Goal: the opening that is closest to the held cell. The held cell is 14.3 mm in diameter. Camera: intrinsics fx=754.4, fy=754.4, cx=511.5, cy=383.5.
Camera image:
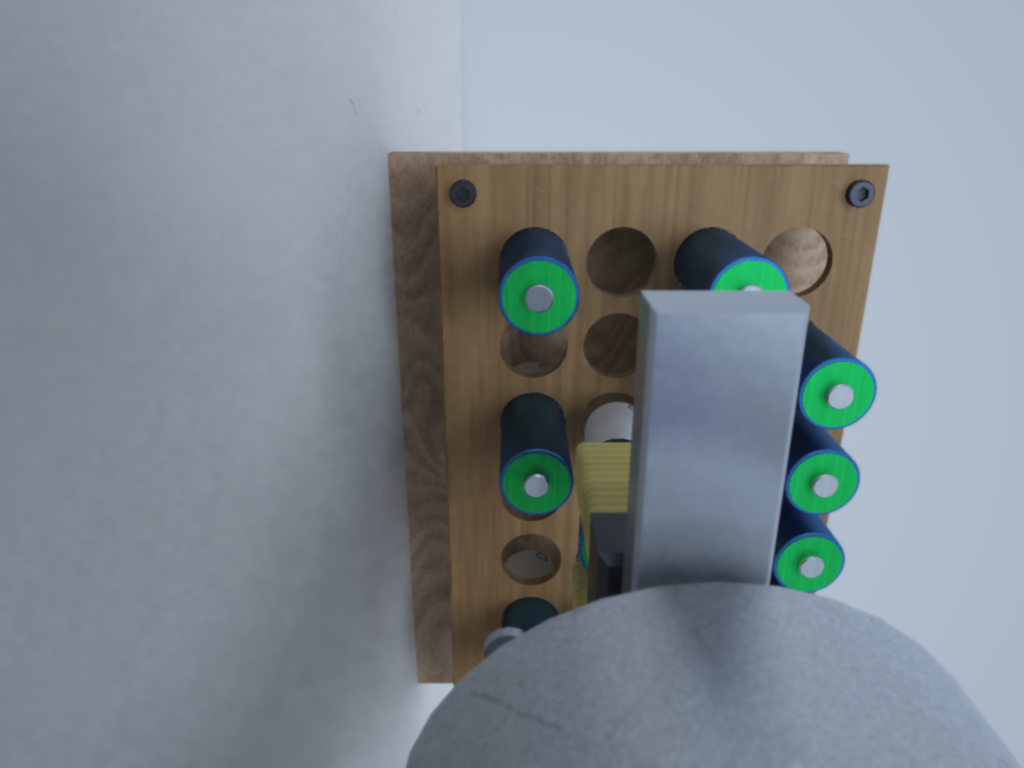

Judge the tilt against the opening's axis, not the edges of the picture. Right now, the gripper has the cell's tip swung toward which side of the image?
Right

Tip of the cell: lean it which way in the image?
Left

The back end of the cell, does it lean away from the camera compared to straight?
No
